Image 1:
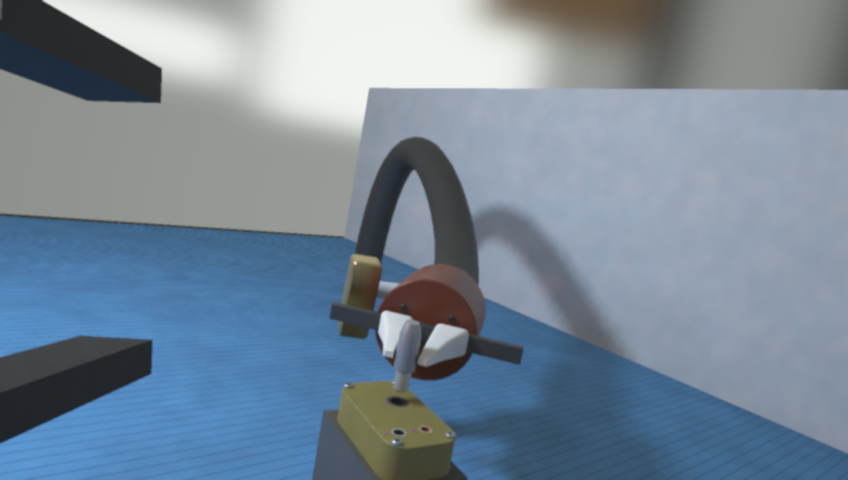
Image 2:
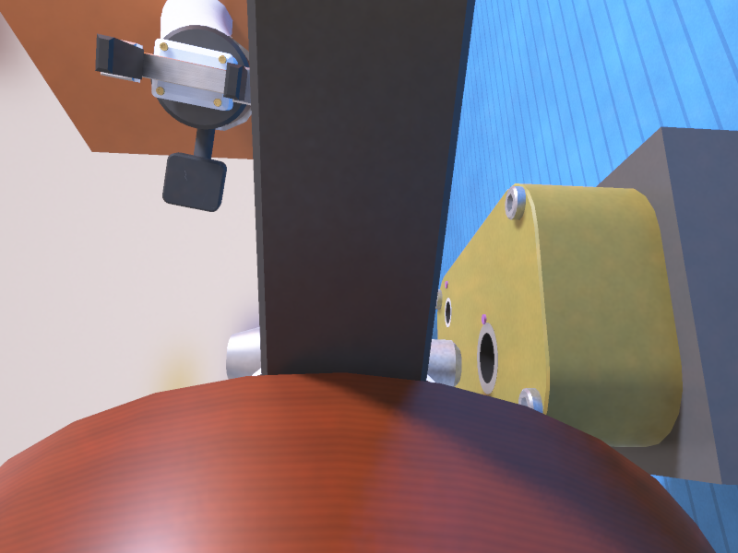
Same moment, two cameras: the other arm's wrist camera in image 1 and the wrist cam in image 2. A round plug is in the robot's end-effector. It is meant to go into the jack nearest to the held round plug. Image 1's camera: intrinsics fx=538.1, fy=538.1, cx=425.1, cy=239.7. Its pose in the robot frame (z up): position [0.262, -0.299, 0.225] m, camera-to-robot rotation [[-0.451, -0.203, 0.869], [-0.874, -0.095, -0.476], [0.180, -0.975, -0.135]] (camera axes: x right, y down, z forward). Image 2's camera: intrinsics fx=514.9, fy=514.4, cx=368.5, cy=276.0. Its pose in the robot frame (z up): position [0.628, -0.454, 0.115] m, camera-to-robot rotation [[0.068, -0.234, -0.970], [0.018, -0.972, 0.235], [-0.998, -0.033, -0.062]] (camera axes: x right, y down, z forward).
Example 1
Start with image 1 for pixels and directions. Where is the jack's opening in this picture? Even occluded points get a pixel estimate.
[397, 401]

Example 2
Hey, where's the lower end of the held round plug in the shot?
[400, 389]

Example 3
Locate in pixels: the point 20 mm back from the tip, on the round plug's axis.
[406, 358]

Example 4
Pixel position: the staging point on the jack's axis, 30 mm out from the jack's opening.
[406, 353]

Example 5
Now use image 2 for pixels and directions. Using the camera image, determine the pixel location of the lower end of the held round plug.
[458, 365]

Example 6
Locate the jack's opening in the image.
[487, 358]

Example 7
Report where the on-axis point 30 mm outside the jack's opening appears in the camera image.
[332, 354]

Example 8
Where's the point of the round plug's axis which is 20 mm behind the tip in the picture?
[352, 361]

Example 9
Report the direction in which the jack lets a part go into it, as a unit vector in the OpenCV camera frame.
[1.00, 0.03, 0.06]

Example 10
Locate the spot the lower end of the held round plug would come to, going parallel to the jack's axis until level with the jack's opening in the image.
[490, 366]

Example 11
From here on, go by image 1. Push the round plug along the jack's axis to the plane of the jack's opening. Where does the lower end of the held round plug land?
[398, 399]

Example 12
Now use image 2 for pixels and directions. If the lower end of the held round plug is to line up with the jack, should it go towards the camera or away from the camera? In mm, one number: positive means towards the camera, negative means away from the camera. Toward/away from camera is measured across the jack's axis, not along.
-2.3

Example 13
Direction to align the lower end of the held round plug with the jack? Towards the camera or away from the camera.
away

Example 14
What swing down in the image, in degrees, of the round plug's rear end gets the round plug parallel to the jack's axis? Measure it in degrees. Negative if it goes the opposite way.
1

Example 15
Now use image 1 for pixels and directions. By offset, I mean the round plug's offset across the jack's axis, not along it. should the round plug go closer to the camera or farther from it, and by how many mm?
closer to the camera, 2.7 mm

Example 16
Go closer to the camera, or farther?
Closer.

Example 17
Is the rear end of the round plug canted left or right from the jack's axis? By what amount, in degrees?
0 degrees
